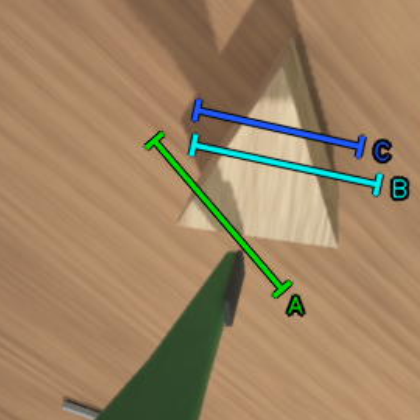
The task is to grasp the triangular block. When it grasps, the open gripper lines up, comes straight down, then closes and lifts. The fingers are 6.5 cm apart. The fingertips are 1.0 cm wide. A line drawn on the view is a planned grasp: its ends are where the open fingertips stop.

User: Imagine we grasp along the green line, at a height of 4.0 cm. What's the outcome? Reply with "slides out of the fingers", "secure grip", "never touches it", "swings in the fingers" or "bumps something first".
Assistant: never touches it
